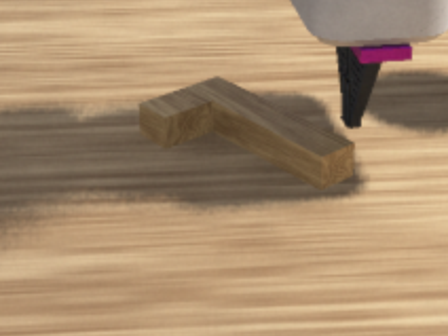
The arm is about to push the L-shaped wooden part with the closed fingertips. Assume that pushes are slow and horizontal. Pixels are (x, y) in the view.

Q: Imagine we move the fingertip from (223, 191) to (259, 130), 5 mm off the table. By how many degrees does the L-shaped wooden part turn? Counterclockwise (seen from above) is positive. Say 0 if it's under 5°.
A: 21
